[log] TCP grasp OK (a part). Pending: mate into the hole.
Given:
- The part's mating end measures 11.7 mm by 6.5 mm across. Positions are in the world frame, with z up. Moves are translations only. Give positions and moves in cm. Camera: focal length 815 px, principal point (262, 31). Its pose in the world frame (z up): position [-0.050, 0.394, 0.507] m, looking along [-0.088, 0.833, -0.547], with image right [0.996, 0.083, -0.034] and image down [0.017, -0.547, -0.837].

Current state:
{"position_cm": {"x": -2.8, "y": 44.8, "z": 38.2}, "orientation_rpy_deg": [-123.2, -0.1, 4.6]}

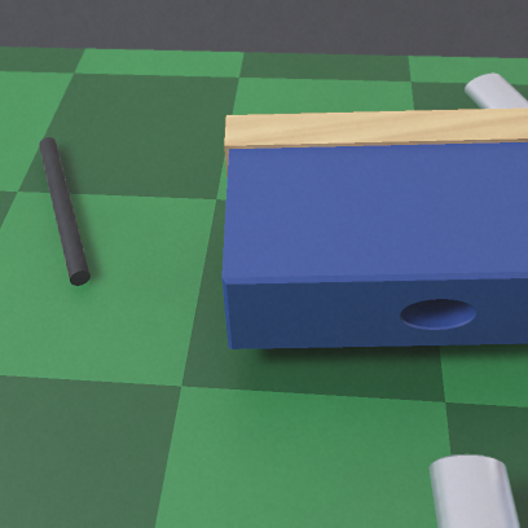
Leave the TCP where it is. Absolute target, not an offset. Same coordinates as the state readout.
{"x": -2.8, "y": 44.8, "z": 38.2}

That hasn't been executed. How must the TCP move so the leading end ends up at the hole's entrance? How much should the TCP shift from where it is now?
{"x": -0.2, "y": 2.6, "z": 0.1}
